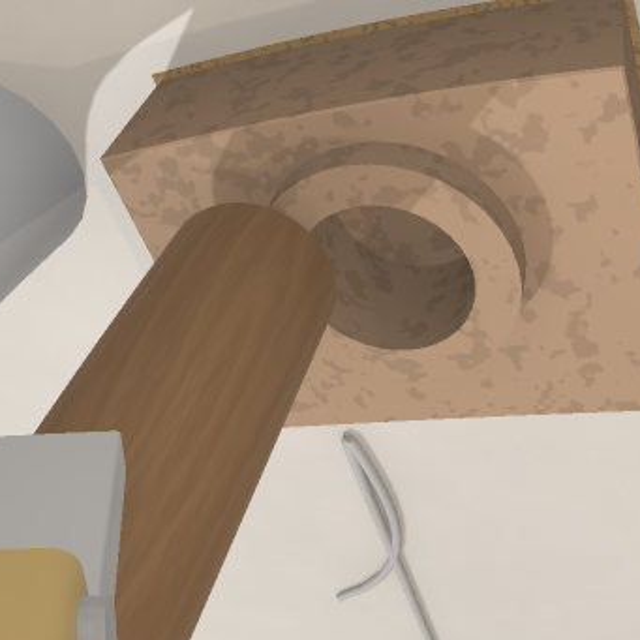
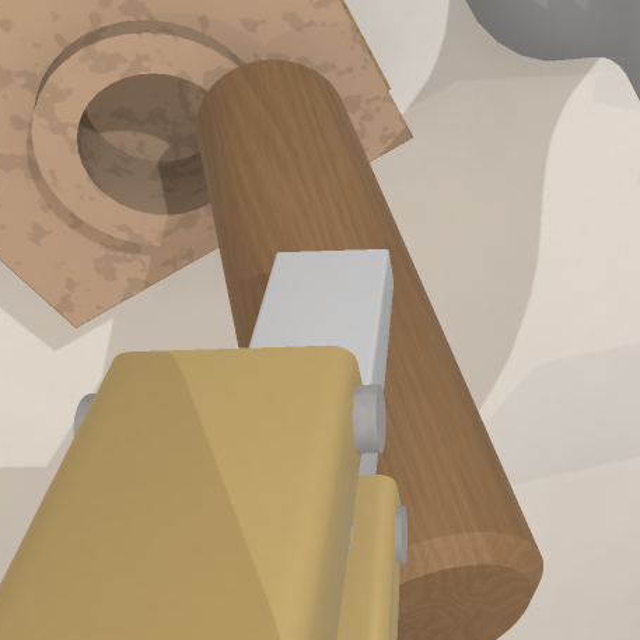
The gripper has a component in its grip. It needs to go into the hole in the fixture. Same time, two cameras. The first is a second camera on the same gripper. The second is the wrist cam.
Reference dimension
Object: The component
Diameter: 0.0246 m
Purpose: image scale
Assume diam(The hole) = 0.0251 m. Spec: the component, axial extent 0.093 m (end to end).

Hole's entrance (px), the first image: (385, 281)
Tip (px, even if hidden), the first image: (254, 273)
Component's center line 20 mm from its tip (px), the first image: (208, 353)
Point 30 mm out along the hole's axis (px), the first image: (334, 436)
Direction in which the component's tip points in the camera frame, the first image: [0.30, -0.70, 0.65]
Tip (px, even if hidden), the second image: (272, 123)
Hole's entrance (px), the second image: (161, 148)
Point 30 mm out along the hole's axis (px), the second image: (169, 242)
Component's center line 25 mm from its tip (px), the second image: (299, 209)
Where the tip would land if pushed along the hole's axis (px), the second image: (271, 120)
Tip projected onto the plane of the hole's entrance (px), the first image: (257, 267)

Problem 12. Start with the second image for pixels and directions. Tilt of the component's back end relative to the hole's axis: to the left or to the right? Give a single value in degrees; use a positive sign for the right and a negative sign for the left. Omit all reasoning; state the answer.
0.7

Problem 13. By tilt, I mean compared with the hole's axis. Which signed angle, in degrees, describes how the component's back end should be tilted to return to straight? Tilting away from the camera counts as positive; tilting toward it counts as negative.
-6.3°

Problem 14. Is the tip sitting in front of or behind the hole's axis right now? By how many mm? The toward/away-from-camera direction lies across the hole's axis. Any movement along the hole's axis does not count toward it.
2.6 mm in front
